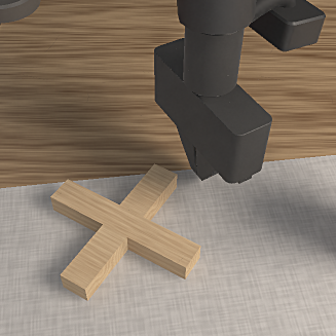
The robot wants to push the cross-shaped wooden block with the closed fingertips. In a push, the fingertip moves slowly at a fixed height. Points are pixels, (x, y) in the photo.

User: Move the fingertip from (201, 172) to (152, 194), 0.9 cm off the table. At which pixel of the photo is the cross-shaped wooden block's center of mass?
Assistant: (123, 227)

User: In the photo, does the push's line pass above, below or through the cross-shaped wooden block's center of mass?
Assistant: Above it

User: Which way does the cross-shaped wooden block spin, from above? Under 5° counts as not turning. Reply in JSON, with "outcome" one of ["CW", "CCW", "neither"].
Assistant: {"outcome": "CCW"}
